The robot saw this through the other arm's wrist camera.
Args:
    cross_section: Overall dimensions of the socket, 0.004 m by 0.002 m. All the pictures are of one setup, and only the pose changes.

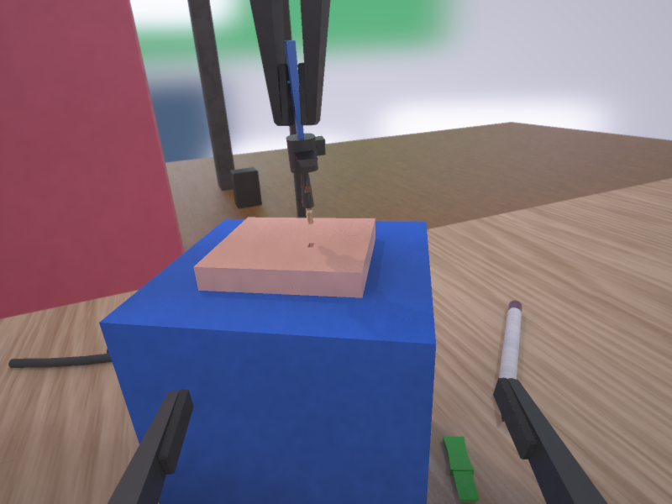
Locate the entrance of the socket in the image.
(310, 244)

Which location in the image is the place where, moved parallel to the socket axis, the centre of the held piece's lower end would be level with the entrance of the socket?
(311, 243)

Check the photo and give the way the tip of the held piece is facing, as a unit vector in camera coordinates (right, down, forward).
[0.08, 0.88, 0.48]

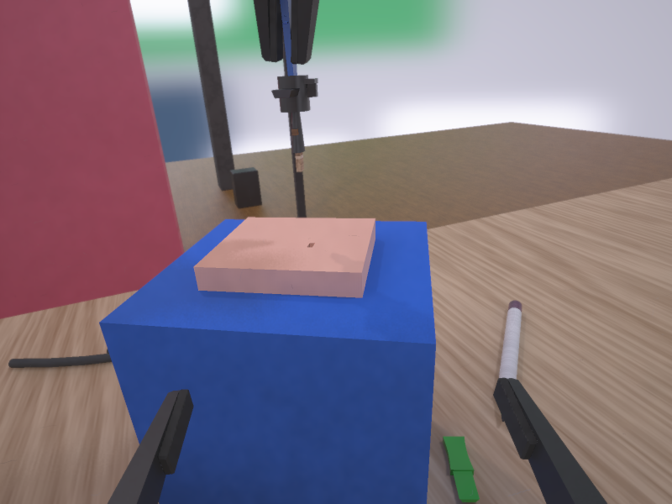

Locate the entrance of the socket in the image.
(310, 244)

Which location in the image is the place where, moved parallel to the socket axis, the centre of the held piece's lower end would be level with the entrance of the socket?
(306, 241)

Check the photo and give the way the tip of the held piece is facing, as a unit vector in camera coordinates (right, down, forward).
[0.05, 0.92, 0.39]

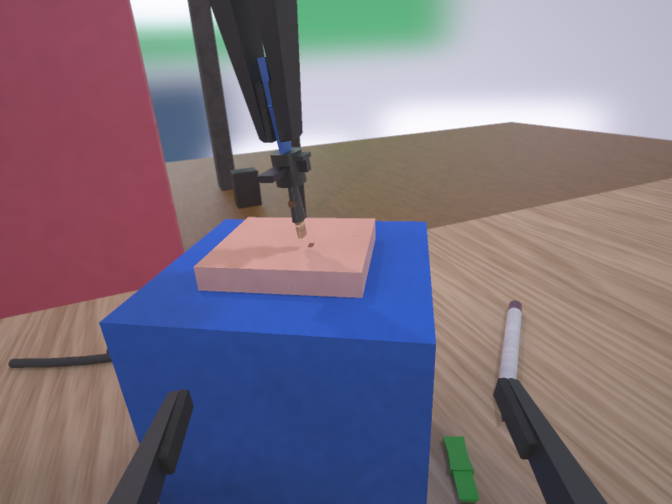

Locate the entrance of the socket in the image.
(310, 244)

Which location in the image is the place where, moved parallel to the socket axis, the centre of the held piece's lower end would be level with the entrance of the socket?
(303, 248)

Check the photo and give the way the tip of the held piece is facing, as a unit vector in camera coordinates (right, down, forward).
[0.14, 0.89, 0.44]

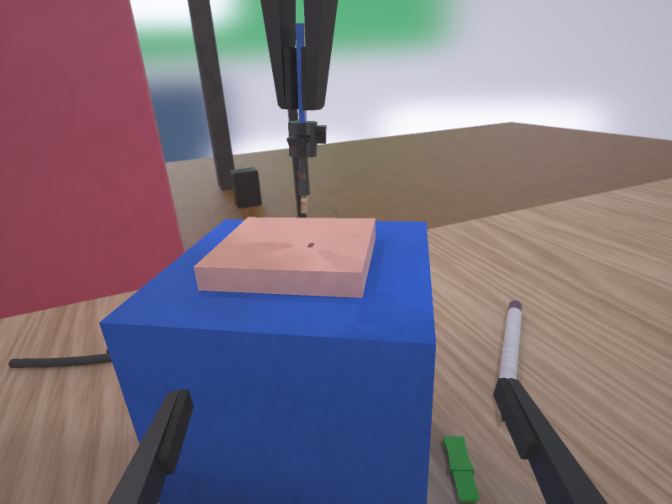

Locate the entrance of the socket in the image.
(310, 244)

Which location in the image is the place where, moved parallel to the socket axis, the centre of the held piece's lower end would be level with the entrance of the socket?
(307, 245)

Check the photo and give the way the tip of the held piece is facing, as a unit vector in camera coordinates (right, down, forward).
[-0.01, 0.93, 0.37]

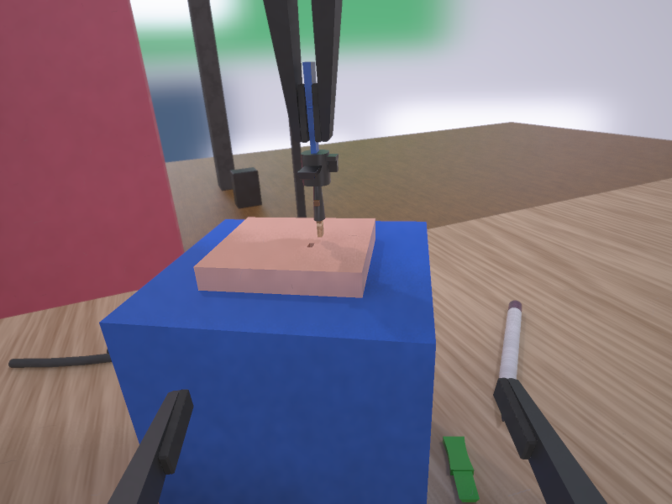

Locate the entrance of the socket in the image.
(310, 244)

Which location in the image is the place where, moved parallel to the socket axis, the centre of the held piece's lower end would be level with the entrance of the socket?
(321, 241)

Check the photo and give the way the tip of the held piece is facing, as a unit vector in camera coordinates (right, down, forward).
[0.05, 0.91, 0.40]

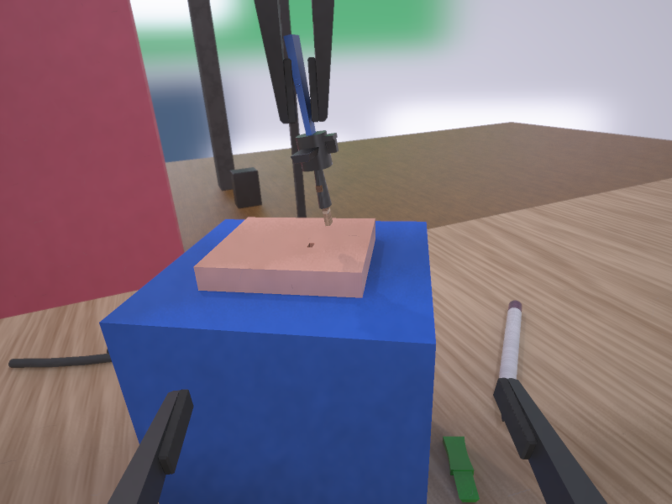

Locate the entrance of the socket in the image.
(310, 244)

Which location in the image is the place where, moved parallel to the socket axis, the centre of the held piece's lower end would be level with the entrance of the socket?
(330, 250)

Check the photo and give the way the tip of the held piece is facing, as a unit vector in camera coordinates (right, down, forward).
[0.18, 0.91, 0.38]

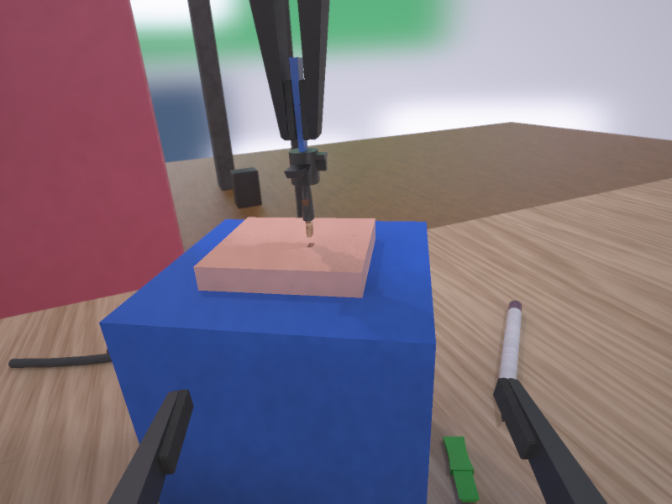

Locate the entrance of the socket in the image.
(310, 244)

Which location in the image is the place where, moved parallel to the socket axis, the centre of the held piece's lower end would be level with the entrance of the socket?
(310, 244)

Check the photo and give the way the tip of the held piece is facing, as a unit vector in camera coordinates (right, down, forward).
[0.05, 0.91, 0.40]

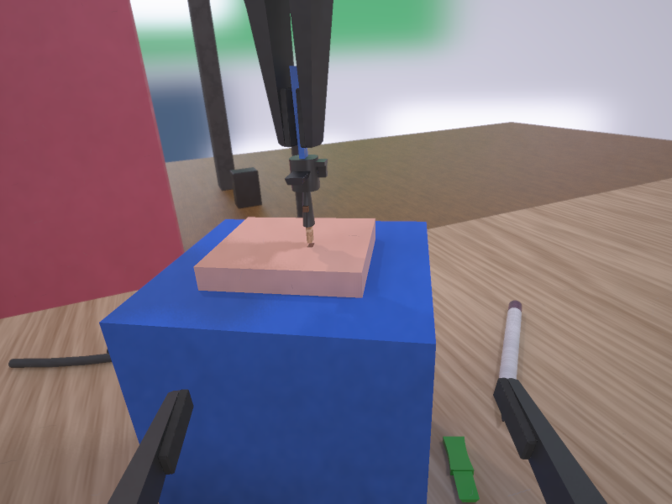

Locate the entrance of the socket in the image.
(310, 244)

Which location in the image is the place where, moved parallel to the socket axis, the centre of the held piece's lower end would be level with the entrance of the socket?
(310, 244)

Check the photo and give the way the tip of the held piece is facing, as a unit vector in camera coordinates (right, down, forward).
[0.05, 0.92, 0.40]
